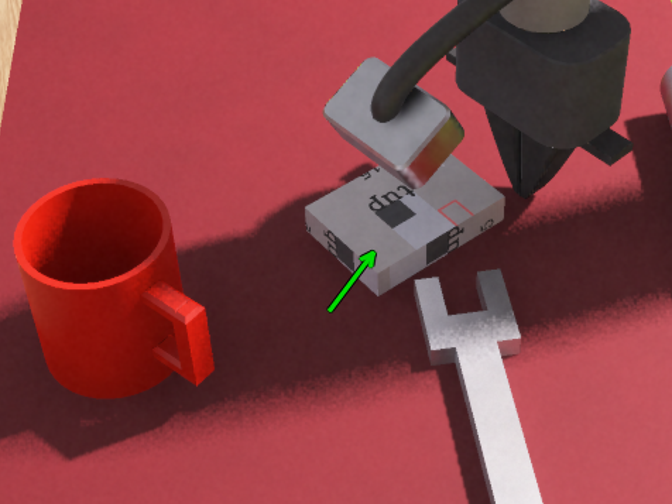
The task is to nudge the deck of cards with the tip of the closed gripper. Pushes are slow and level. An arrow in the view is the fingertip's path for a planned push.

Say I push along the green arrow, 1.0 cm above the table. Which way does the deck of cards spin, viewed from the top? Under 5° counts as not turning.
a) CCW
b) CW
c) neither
c

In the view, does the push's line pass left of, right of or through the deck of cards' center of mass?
Through it

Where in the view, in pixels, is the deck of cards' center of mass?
(405, 213)

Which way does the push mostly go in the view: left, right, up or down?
up

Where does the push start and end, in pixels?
From (330, 310) to (373, 253)
